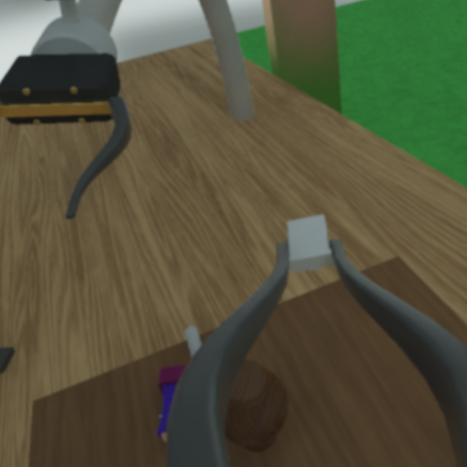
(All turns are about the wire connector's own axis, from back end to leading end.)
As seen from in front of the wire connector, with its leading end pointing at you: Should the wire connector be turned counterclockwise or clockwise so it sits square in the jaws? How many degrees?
12° counterclockwise
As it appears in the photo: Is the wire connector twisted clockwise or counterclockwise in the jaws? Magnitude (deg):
12° counterclockwise
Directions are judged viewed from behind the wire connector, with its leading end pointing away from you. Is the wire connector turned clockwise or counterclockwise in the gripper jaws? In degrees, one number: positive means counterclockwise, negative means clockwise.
12
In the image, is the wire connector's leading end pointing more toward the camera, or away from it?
Away
